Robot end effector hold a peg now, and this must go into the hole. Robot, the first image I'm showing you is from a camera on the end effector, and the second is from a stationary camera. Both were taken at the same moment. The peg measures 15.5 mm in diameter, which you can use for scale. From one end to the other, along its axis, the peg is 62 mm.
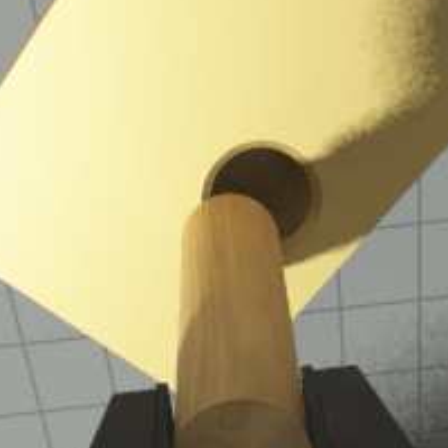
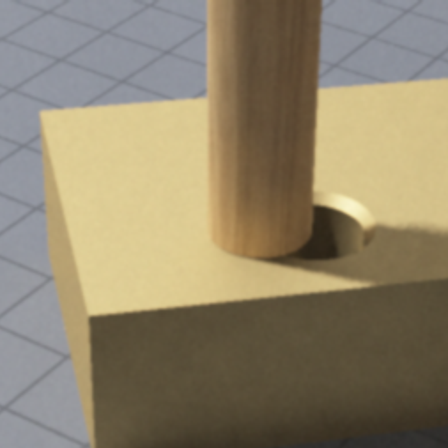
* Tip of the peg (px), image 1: (230, 241)
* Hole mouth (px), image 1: (261, 201)
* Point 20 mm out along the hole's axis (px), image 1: (270, 252)
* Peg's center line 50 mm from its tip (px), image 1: (239, 403)
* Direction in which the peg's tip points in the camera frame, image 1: [-0.05, -0.59, 0.81]
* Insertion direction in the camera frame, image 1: [-0.06, -0.59, 0.81]
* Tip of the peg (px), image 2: (259, 228)
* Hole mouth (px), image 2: (312, 224)
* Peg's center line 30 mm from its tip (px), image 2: (263, 42)
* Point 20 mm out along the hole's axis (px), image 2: (319, 105)
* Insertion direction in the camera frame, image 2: [-0.04, 0.77, 0.64]
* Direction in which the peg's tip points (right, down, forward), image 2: [-0.03, 0.77, 0.64]
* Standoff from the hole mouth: 0 mm
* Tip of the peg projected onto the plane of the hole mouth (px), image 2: (259, 229)
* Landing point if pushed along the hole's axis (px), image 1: (230, 240)
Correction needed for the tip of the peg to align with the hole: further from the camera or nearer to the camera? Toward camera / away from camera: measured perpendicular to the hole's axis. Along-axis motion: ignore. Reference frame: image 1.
Nearer
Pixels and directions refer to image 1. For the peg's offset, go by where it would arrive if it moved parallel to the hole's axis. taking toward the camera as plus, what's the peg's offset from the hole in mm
-6 mm
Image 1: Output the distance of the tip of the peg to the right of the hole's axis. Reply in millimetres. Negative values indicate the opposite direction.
-6
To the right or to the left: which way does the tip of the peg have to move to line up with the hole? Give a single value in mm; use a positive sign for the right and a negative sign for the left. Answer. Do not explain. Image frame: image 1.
6
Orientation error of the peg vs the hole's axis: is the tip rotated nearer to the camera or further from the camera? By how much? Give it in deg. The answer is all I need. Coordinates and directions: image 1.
0°
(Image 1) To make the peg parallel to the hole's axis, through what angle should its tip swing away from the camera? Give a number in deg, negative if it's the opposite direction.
0
